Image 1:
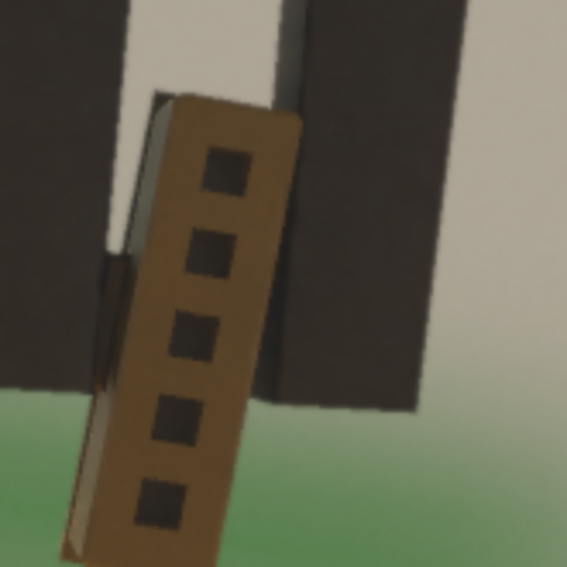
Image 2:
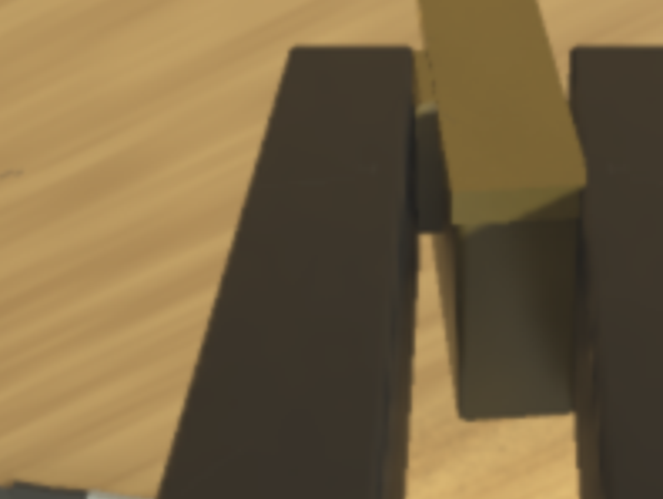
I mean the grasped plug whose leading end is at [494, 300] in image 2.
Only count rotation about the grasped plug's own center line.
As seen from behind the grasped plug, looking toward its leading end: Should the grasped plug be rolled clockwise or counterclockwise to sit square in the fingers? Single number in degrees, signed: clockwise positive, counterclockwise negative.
+6
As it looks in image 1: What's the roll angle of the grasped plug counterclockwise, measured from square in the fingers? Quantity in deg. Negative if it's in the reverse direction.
-6
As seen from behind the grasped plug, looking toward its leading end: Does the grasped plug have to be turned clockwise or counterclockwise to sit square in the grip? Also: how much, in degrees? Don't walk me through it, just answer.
clockwise, 6 deg
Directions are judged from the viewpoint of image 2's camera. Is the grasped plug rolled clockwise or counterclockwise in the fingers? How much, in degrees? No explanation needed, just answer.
counterclockwise, 6 deg
